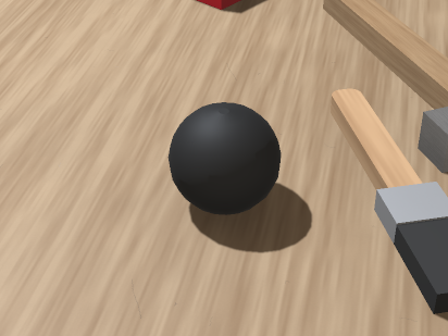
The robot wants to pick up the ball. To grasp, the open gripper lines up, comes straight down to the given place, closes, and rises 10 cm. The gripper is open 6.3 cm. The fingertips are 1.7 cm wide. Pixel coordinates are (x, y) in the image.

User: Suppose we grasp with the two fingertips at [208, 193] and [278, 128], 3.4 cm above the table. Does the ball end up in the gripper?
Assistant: Yes
